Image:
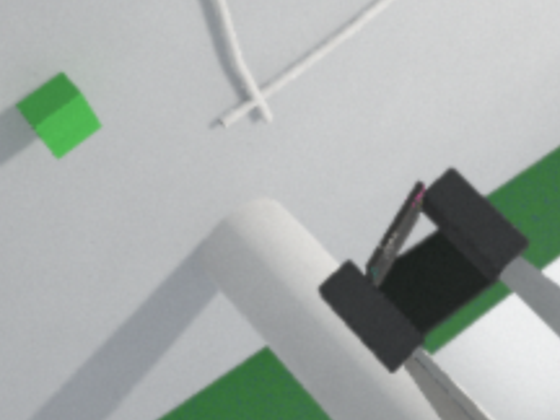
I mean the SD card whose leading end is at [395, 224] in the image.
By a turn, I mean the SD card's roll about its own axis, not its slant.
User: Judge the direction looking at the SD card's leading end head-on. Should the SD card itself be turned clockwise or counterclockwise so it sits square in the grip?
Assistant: Clockwise
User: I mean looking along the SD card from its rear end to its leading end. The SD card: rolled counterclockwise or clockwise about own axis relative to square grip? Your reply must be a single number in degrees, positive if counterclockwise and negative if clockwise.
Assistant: -16
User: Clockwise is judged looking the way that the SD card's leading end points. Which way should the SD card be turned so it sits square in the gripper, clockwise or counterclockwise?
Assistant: Counterclockwise
